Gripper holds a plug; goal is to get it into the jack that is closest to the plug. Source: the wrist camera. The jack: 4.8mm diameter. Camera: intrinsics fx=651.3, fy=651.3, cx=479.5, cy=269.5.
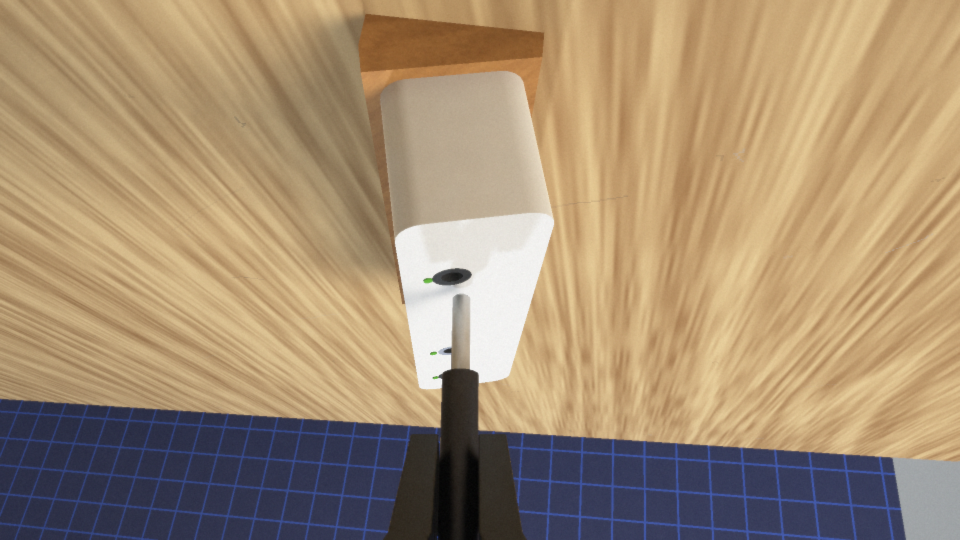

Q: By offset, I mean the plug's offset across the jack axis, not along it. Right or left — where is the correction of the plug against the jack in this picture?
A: Left

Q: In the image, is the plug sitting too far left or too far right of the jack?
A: Right

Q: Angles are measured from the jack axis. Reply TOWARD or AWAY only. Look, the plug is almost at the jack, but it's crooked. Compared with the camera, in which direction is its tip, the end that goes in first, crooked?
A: AWAY

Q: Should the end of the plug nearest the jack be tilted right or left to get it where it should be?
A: left

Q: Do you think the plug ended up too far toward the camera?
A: No

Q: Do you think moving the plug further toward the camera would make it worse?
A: No

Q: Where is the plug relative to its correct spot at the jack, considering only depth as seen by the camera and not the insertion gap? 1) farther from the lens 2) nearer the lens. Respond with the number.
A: 1
